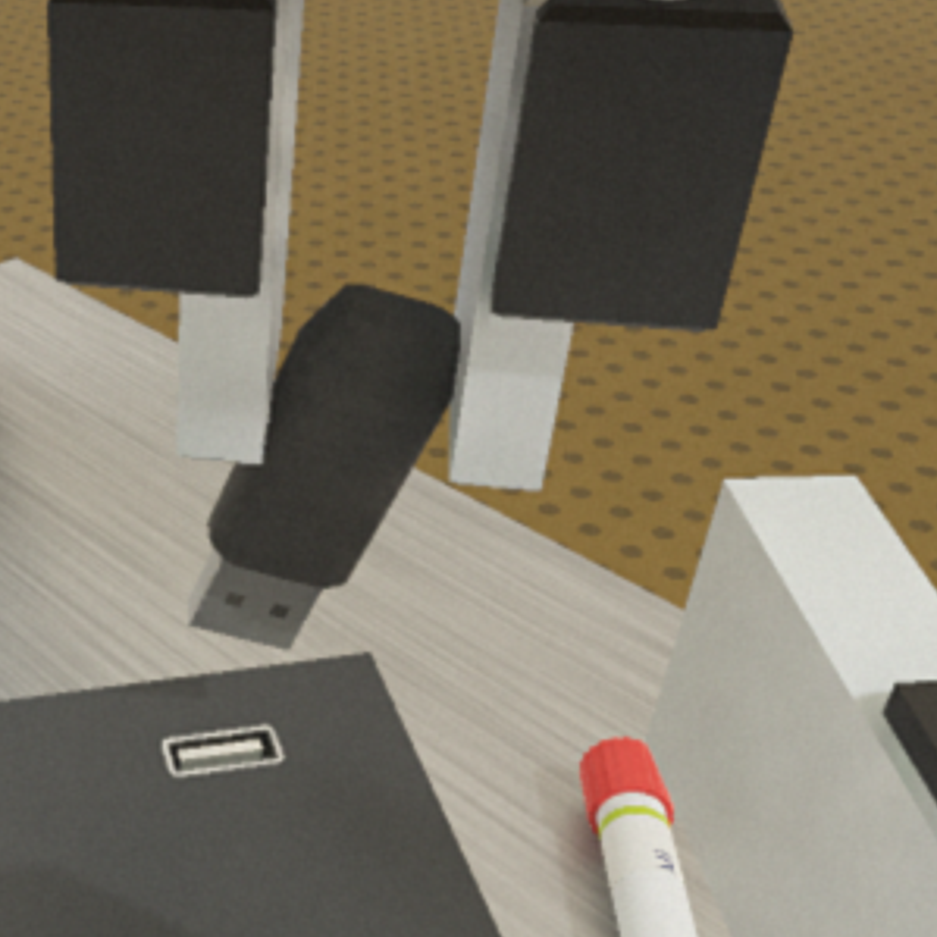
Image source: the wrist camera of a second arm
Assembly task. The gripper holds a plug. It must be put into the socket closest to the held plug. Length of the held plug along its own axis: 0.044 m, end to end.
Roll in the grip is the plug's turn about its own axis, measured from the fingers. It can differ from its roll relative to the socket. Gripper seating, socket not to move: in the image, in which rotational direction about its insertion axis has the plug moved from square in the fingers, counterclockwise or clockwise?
Counterclockwise
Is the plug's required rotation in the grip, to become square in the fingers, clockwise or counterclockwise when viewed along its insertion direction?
Clockwise
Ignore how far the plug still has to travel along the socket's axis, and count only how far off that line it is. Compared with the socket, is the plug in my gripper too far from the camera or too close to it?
It's too far from the camera.
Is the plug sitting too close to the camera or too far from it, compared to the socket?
Too far
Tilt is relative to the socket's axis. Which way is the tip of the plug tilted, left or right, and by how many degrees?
Left, 18 degrees
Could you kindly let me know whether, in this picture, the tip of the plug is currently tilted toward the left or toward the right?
The tip is tilted toward the left.
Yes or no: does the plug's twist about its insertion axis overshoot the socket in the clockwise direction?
Yes
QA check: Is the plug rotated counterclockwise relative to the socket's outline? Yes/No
No
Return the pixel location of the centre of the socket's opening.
x=222, y=750
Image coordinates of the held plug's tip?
x=237, y=626
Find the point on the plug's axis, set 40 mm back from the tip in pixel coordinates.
x=383, y=349
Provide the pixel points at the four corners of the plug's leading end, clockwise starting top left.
x=186, y=599, x=286, y=624, x=289, y=652, x=187, y=627
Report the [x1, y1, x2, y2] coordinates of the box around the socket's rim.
[166, 729, 279, 773]
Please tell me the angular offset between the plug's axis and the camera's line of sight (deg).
50 deg
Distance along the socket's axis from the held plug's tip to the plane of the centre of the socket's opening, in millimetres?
15 mm
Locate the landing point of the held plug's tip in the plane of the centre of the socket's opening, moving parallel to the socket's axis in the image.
x=232, y=718
